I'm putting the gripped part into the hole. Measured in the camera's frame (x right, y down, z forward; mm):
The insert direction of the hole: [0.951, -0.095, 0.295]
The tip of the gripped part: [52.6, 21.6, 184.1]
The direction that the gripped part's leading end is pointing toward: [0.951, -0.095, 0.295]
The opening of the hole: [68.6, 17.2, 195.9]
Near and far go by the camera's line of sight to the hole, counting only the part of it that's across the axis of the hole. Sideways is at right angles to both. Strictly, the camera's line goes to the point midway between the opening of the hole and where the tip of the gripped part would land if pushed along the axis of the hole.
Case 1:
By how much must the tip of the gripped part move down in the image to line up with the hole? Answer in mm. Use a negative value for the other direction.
-3.8
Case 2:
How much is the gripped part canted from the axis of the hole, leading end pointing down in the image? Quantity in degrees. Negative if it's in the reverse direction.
0
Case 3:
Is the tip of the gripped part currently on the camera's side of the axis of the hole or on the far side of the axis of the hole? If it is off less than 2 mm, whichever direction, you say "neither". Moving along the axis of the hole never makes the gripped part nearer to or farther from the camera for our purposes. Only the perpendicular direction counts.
camera's side
